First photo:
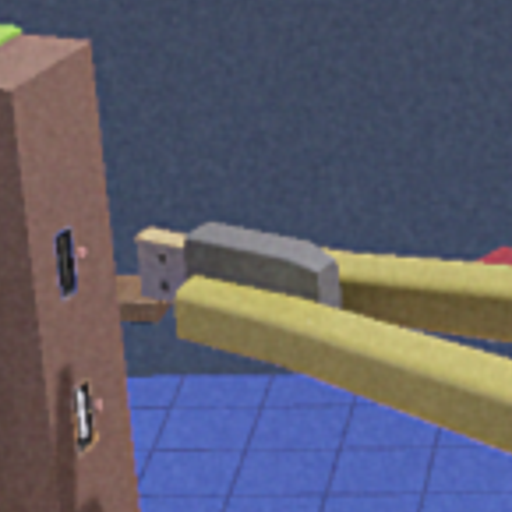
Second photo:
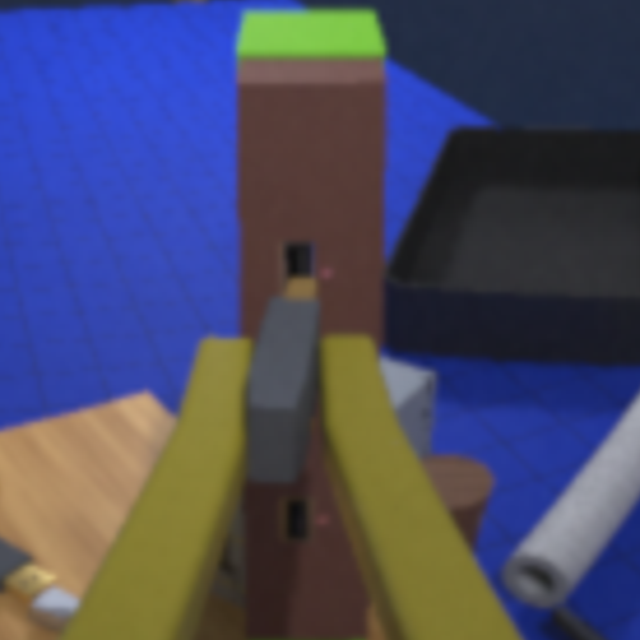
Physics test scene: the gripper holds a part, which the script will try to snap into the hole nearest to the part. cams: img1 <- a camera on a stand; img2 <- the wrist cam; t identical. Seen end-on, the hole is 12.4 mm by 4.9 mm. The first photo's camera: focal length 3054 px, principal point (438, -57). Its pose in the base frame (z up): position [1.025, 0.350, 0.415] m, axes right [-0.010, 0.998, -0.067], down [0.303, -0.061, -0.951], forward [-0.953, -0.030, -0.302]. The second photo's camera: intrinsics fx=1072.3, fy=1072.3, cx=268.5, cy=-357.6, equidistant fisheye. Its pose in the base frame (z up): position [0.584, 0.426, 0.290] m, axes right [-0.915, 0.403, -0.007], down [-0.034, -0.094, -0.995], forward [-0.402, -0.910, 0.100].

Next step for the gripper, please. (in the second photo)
Swing the part's rear end 6° right, pivoting on its tip. Shift the part 1 mm left and 2 mm to the far side. Then guide it straight in.
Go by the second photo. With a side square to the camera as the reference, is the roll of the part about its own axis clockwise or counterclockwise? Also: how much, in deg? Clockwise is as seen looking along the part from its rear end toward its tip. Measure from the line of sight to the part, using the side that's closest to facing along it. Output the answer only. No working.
Counterclockwise, 10°
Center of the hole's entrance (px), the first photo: (66, 263)
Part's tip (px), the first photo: (145, 262)
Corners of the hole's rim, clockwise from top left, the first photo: (55, 237), (69, 227), (76, 289), (62, 299)
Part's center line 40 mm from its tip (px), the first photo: (327, 300)
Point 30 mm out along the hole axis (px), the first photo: (206, 283)
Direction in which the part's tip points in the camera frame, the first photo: [-0.85, -0.11, 0.52]
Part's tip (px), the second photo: (303, 306)
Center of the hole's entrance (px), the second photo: (297, 272)
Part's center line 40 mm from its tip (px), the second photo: (271, 443)
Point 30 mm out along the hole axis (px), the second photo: (297, 356)
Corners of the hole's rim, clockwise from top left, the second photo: (284, 243), (311, 243), (311, 300), (284, 300)
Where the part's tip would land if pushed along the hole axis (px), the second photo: (302, 263)
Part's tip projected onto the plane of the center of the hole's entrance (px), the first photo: (67, 251)
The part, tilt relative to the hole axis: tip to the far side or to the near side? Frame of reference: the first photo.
Far side
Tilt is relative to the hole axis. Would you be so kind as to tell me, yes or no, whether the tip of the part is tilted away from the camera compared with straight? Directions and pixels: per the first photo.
Yes
